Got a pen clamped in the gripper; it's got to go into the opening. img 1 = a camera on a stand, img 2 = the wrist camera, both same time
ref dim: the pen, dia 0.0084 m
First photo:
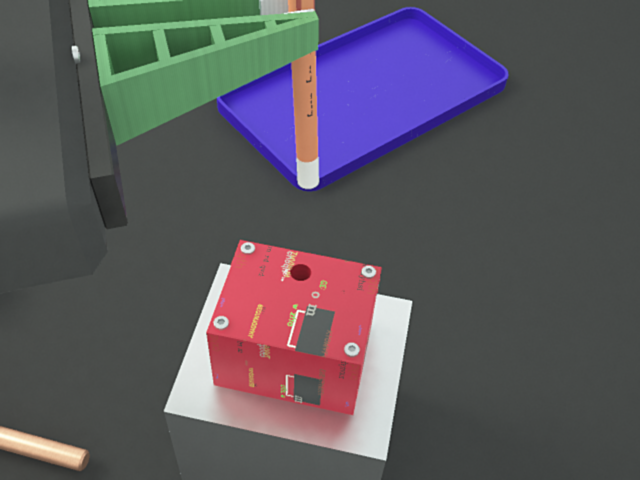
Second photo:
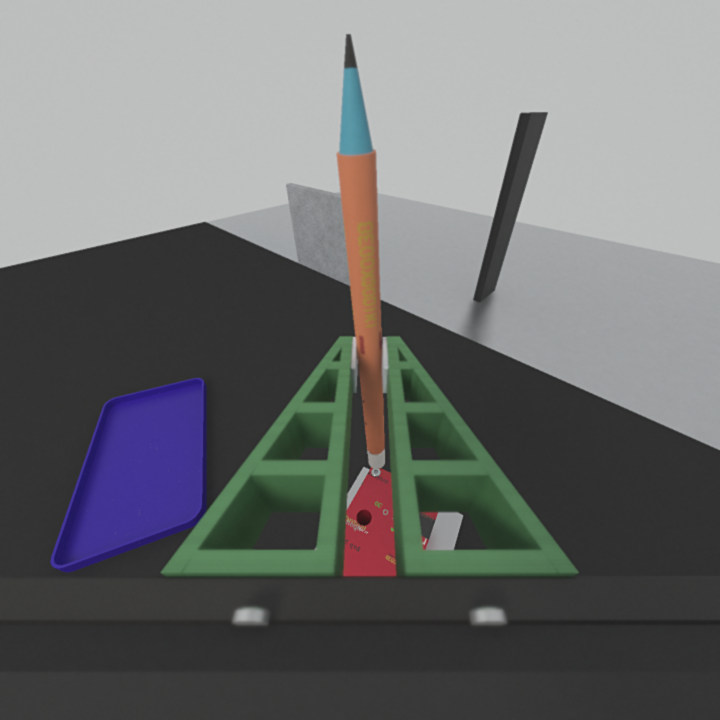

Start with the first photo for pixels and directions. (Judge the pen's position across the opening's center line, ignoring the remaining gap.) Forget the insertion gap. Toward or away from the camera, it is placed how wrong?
Too much toward the camera
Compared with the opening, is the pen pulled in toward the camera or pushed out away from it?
Pulled in
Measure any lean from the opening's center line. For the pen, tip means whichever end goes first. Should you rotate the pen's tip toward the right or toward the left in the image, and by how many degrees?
Toward the left, 3.3°
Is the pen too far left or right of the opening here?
right
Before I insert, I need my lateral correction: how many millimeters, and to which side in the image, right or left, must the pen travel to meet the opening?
1.9 mm, left
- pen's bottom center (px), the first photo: (308, 183)
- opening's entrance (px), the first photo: (300, 272)
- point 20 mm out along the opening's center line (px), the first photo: (301, 245)
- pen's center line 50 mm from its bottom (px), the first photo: (304, 78)
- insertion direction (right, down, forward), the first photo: [-0.04, 0.64, 0.77]
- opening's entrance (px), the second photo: (364, 517)
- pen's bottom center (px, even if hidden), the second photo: (376, 462)
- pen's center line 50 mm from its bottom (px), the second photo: (372, 399)
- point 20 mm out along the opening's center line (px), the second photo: (363, 503)
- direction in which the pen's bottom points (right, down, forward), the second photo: [0.05, 0.73, 0.69]
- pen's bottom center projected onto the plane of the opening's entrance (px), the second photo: (375, 517)
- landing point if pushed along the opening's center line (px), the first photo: (304, 284)
